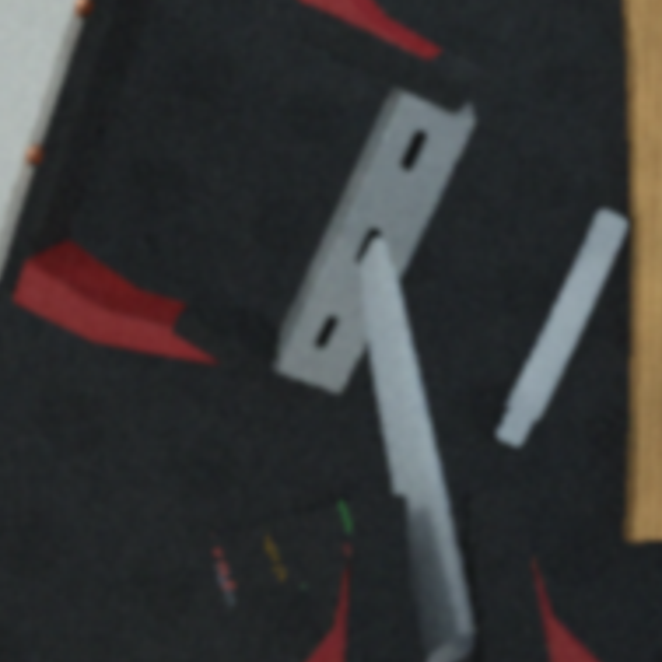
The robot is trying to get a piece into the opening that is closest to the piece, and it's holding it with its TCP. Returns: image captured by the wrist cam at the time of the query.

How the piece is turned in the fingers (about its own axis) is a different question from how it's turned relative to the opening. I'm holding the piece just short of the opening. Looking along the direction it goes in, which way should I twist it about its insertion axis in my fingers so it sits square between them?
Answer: Counterclockwise

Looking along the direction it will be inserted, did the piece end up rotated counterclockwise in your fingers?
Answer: No

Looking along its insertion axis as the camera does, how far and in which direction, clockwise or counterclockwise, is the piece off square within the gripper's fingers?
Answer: It's 24.9° clockwise off square in the fingers.

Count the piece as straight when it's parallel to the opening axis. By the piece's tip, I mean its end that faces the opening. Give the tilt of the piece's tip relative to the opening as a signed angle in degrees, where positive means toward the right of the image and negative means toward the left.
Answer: -7.5°

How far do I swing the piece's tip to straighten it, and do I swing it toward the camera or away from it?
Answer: 11.2°, away from the camera

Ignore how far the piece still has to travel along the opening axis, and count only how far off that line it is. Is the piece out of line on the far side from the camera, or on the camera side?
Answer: On the camera side, 1.7 mm.

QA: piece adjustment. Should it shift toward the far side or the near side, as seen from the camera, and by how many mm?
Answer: Far side, 1.7 mm

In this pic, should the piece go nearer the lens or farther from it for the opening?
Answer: Farther
